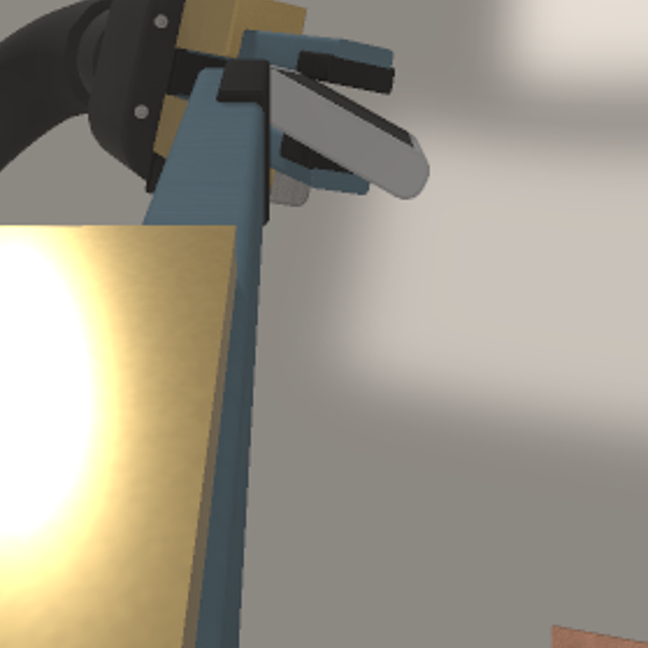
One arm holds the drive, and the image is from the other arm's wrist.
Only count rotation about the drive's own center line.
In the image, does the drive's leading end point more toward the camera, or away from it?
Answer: toward

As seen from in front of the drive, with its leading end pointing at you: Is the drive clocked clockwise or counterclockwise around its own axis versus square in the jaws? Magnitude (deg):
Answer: 18 deg clockwise
